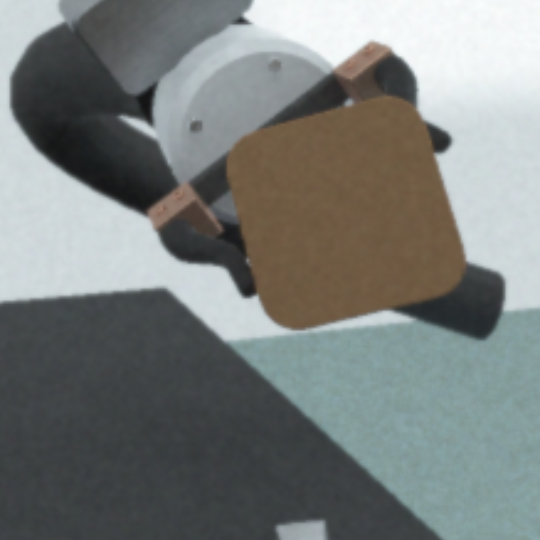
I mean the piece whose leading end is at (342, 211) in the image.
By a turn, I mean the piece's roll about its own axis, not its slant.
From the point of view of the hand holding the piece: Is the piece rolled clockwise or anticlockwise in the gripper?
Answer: anticlockwise

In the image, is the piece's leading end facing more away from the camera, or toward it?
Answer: toward

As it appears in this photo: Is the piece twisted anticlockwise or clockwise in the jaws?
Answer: clockwise
